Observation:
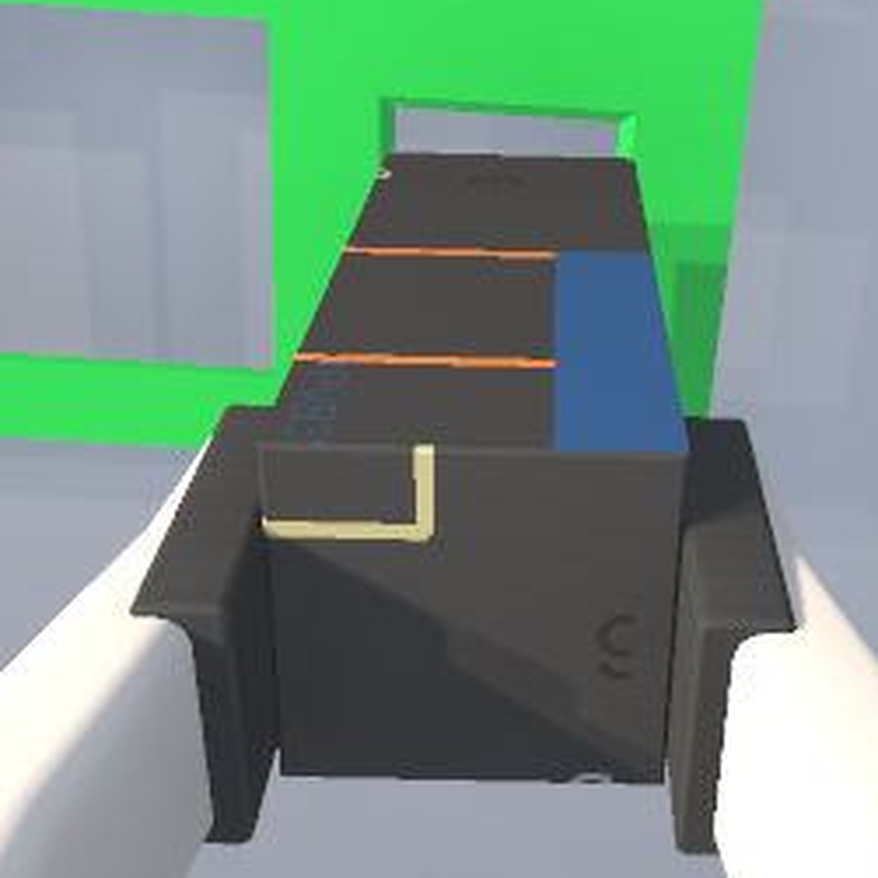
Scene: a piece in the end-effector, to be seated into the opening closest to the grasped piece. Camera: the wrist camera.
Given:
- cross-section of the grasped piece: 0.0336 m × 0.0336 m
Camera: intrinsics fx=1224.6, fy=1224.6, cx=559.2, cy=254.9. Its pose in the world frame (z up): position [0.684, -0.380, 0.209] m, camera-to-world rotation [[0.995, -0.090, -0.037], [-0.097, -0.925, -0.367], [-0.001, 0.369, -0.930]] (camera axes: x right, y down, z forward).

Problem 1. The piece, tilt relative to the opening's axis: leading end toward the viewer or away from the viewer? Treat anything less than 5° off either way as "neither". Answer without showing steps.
neither
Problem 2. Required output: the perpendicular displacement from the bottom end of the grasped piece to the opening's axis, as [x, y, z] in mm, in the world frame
[-2.2, -0.9, 0.0]
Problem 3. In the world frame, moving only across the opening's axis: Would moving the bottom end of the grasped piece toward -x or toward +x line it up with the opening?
-x
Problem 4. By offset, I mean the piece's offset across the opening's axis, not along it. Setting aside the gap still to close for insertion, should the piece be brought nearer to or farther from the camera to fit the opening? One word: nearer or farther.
farther
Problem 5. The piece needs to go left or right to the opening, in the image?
Left
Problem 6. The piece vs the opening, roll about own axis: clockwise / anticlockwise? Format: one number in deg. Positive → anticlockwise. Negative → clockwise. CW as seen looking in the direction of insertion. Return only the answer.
+2
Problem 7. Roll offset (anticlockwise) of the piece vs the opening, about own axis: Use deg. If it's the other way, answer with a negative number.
+2
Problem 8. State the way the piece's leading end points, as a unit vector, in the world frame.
[0.00, 0.00, -1.00]
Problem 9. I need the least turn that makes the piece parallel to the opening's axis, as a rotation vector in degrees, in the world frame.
[0, 0, 0]
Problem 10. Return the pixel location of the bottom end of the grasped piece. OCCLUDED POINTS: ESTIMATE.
(509, 267)
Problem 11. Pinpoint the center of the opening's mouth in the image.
(501, 223)
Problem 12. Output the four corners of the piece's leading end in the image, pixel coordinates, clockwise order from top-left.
(391, 153), (630, 160), (619, 373), (396, 368)
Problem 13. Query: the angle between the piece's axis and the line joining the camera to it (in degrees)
22
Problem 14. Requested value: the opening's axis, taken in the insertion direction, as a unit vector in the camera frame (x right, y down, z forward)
[0.00, -0.37, 0.93]
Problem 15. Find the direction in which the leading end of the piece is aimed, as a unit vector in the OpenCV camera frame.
[0.00, -0.37, 0.93]
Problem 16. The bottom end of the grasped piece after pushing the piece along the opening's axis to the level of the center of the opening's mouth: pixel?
(515, 217)
